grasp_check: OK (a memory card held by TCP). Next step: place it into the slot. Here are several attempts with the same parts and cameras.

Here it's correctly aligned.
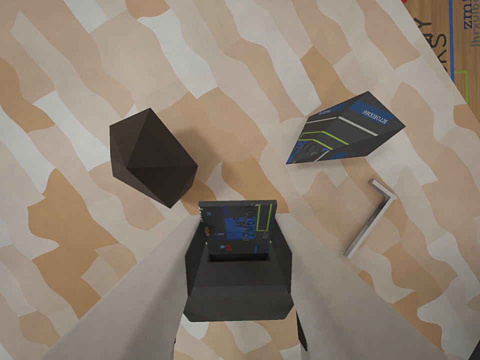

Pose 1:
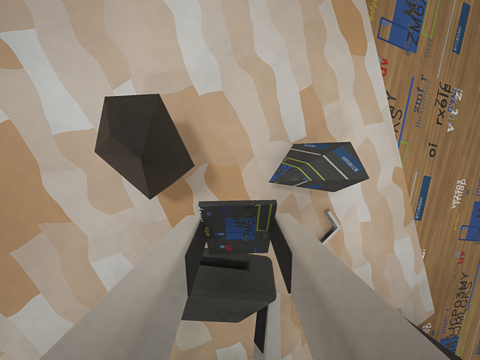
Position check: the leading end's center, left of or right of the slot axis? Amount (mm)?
2.9 mm right
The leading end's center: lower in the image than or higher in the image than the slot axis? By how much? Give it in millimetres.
0.4 mm lower
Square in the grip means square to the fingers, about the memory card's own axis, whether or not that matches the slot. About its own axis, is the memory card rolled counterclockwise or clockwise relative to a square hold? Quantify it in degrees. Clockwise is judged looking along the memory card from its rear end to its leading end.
0°
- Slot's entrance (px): x=223, y=262
